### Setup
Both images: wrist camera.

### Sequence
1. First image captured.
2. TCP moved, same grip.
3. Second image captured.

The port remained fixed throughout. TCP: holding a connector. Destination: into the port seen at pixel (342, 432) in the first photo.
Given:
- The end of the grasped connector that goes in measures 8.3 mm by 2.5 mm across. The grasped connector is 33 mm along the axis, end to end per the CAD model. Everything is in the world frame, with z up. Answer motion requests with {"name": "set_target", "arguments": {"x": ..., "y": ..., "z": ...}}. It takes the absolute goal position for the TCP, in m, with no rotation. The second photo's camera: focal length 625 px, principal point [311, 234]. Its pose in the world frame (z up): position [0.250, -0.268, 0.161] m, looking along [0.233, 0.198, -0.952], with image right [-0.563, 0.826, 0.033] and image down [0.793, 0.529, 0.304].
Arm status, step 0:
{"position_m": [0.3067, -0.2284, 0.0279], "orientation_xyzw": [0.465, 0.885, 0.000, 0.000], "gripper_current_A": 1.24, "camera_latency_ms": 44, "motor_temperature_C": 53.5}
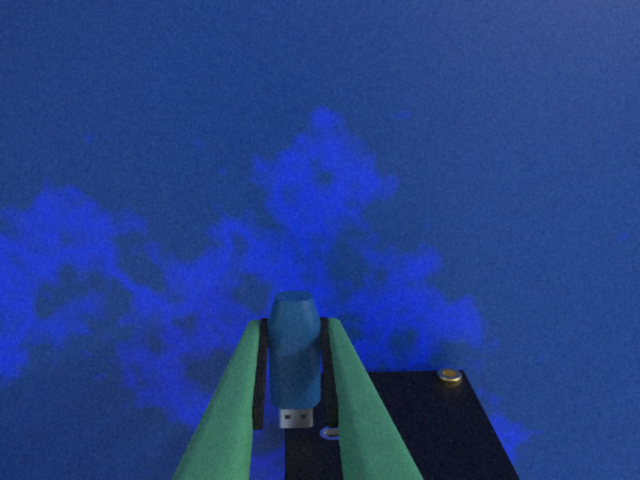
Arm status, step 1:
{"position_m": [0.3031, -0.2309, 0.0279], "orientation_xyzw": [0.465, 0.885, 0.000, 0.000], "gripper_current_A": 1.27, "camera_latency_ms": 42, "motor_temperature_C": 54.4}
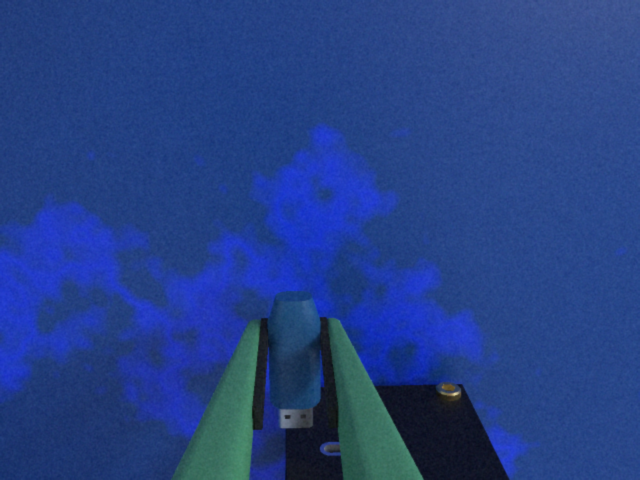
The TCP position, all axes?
[0.3031, -0.2309, 0.0279]
